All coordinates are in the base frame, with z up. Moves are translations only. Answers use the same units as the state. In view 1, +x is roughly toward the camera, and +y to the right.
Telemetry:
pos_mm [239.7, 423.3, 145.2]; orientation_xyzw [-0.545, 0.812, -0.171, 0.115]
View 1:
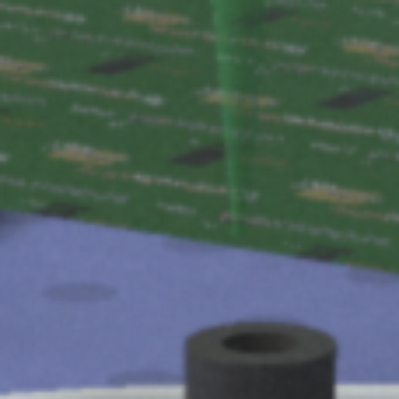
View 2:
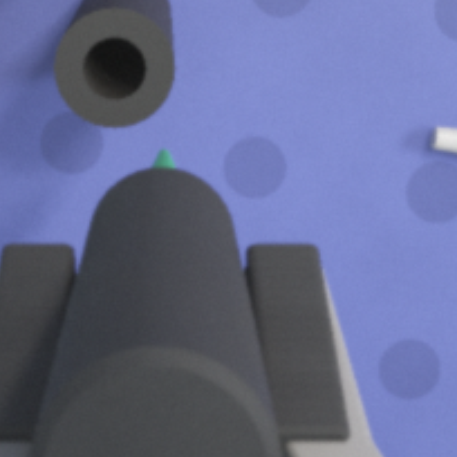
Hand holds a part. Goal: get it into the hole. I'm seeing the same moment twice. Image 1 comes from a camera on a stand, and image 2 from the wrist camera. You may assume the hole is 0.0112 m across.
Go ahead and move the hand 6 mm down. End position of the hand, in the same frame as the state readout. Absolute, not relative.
[239.7, 423.3, 139.2]
